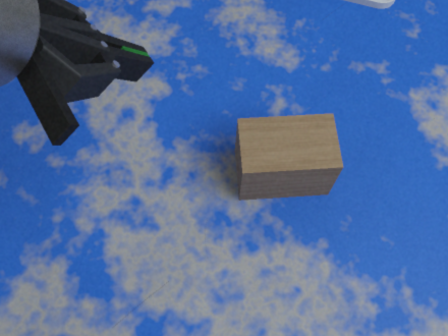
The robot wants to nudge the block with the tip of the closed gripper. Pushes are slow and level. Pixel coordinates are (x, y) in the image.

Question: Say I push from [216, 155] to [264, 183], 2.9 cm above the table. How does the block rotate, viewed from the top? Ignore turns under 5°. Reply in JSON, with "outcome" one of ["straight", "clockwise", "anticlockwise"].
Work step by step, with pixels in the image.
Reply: In the image, it goes mostly right.
The center of mass is at [284, 158].
The push's line passes below the center of mass.
Pushing right, below the center of mass, turns it counterclockwise.
Answer: {"outcome": "anticlockwise"}
